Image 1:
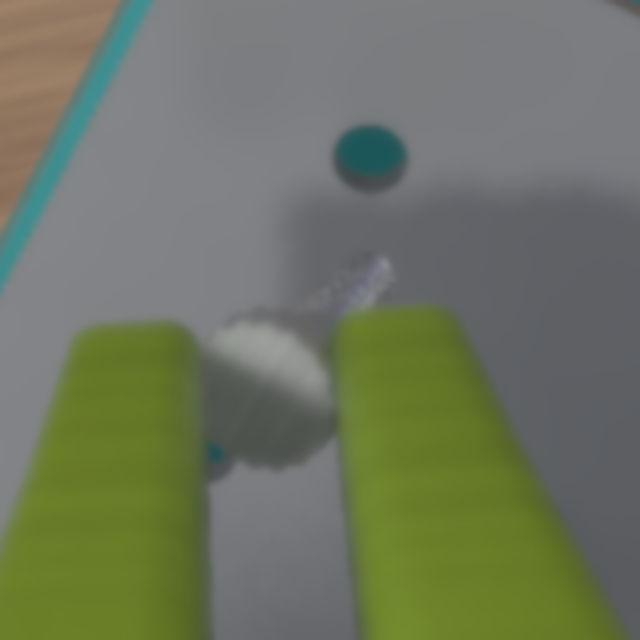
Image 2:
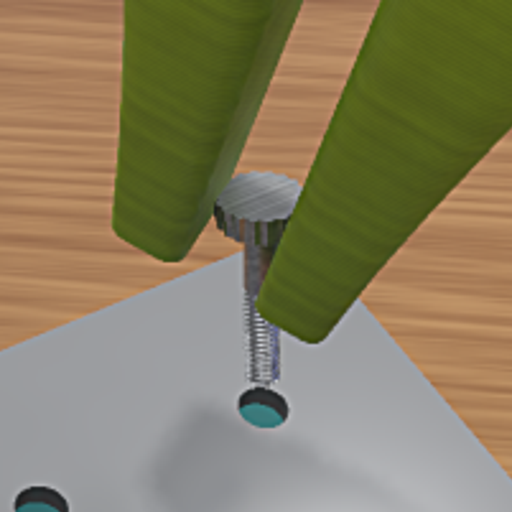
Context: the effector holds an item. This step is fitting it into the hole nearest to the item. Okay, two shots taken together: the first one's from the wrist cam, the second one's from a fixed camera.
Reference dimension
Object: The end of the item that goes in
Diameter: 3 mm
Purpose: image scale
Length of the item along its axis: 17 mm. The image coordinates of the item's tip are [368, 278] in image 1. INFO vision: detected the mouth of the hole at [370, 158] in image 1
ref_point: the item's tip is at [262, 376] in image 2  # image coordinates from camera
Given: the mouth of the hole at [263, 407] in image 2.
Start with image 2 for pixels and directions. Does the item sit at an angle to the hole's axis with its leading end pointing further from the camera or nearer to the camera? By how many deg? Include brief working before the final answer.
Leading end at [262, 376]
10 mm back along its center line: [261, 273]
If it were straight, that would be at [284, 296]
The difference has a component of 20.5 px further from the camera
At about 9.52 px/mm, that's 20.5 / 9.52 = 2.2 mm
Its back end leans asin(2.2 / 10) = 13° that way, so its leading end points nearer to the camera
Answer: 13° nearer

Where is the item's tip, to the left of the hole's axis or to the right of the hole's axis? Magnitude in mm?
0.8 mm left

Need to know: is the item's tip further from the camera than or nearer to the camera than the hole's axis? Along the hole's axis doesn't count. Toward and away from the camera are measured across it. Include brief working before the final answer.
Image 2: leading end at [262, 376], hole at [263, 407]
Image 1: leading end at [368, 278], hole at [370, 158]
Let g be the gap along the axis, d the offset away from image 2's camera, and s the offset to the right in image 2
s ≈ -0.8 mm
In image 2 it looks 2.4 mm out along the axis: 0.64 g + 0.77 d = 2.4
In image 1 it looks 6.3 mm out along the axis: 0.43 g - 0.86 d - 0.29 s = 6.3
Solving: g = 7.6 mm, d = -3.2 mm
Answer: nearer
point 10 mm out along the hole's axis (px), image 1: [365, 242]
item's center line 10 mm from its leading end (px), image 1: [309, 343]
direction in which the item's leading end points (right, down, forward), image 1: [0.38, -0.13, 0.91]
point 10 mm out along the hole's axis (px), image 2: [284, 331]
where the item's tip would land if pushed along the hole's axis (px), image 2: [246, 434]
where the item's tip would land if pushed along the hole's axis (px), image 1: [372, 211]
